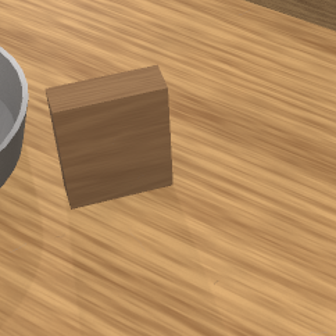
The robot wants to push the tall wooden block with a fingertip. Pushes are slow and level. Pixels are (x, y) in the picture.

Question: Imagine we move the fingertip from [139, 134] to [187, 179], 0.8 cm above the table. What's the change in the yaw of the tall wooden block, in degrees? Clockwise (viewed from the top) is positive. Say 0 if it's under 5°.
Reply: 25
